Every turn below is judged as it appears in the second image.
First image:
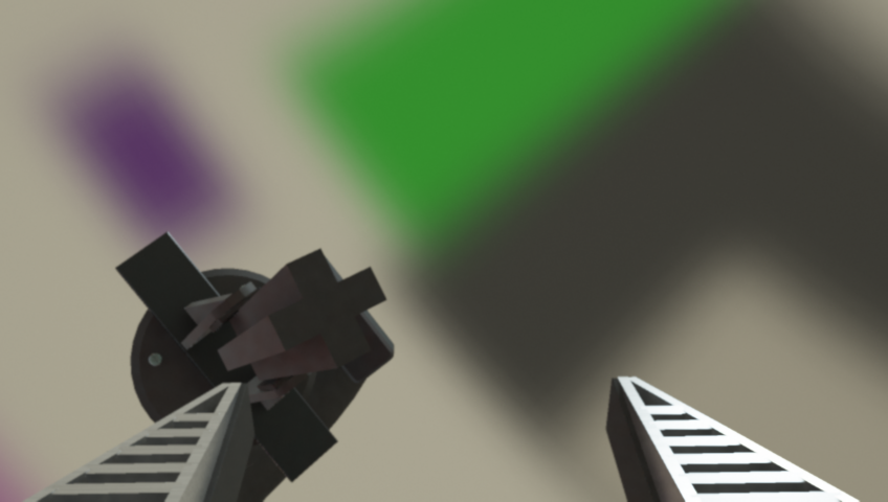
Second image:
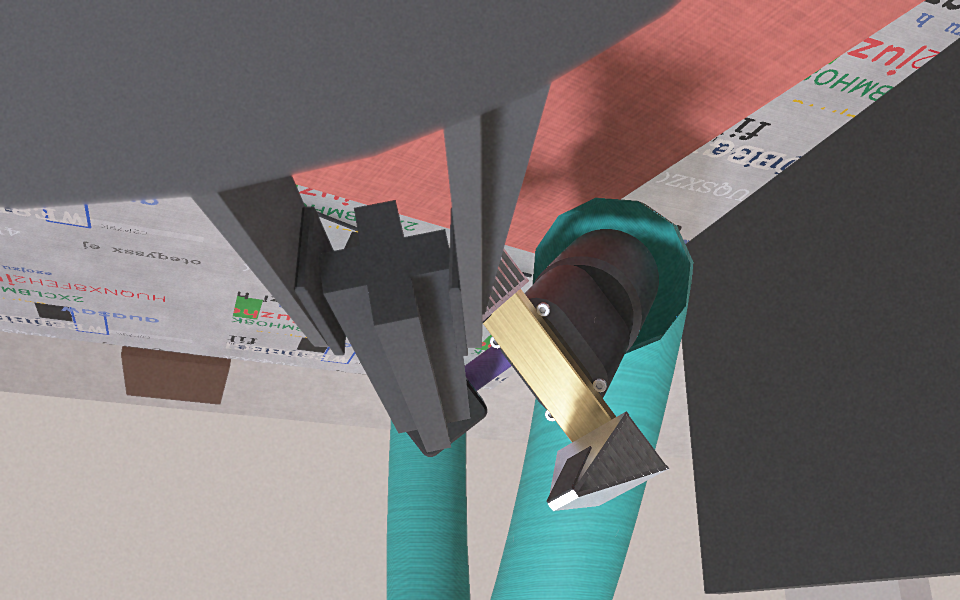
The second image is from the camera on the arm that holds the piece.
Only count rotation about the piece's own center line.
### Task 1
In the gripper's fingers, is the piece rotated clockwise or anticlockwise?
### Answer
Anticlockwise
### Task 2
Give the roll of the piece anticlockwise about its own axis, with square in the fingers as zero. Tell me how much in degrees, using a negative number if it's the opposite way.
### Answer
13
